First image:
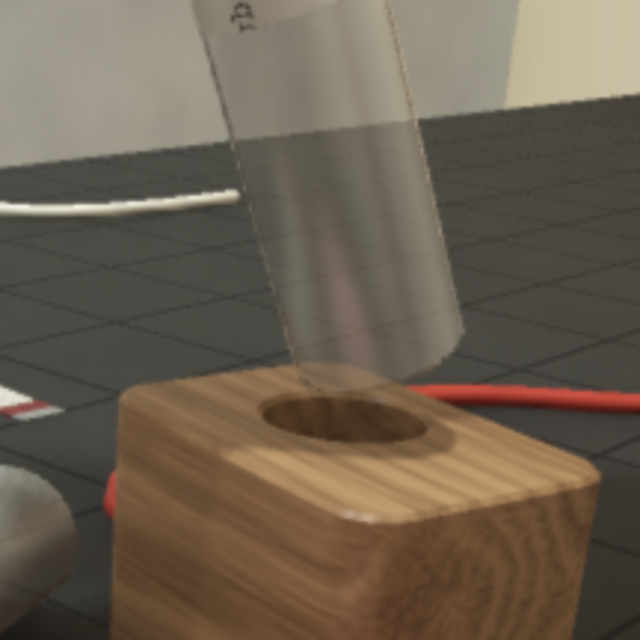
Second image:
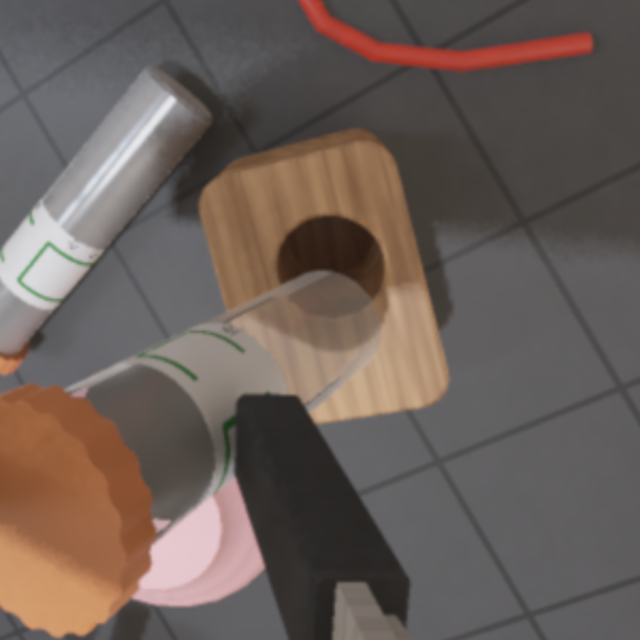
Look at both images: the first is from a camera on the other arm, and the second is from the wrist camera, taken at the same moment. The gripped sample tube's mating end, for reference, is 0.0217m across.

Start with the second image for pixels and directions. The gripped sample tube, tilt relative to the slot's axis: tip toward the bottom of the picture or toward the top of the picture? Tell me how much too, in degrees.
down, 1 degree
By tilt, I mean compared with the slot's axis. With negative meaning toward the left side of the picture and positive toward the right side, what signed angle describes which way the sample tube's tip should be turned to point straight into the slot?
-21°
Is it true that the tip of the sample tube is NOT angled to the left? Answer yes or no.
yes
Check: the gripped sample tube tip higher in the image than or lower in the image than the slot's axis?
lower
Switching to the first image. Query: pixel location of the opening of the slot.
x=345, y=415
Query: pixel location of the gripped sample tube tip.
x=380, y=358
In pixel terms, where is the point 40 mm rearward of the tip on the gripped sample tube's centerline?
x=300, y=41
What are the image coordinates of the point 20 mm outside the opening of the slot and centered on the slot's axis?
x=360, y=266
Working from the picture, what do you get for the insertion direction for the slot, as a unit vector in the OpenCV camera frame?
[-0.05, 0.89, 0.46]
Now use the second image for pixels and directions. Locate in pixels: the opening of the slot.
x=329, y=267
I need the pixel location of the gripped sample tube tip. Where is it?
x=329, y=322
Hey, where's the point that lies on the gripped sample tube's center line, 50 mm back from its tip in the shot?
x=206, y=401
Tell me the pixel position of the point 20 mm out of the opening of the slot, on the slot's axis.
x=330, y=292
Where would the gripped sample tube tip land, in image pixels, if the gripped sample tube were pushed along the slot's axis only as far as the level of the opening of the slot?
x=328, y=308
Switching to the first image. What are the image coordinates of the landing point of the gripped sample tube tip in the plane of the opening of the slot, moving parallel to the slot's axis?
x=372, y=435
